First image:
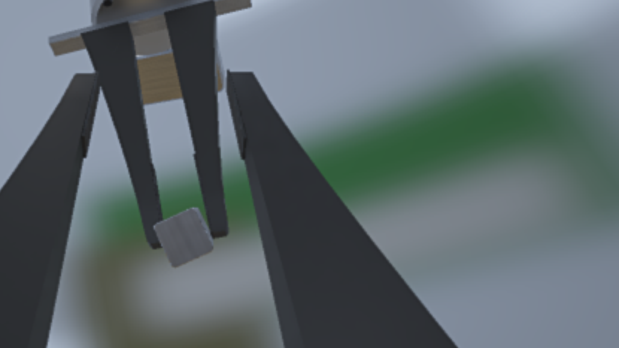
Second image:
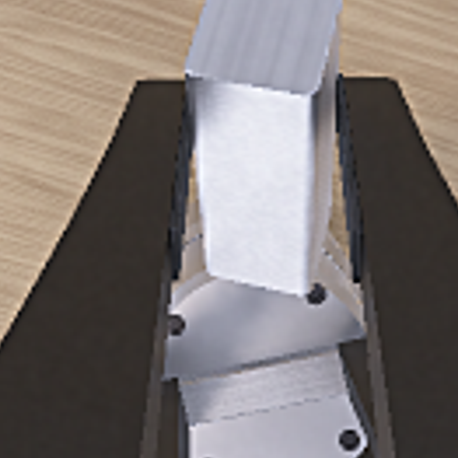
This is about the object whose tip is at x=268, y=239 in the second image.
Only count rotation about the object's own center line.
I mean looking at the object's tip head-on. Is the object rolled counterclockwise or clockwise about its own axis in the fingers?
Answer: counterclockwise
